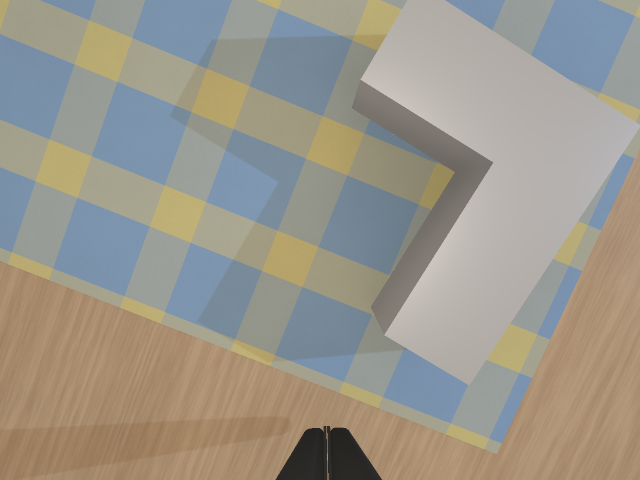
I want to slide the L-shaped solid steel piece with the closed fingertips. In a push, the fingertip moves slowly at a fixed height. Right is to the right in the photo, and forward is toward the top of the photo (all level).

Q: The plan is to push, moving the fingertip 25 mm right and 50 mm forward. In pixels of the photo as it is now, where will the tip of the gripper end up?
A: (411, 276)

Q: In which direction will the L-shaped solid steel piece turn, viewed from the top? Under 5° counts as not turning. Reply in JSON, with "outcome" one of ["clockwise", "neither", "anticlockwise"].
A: {"outcome": "neither"}
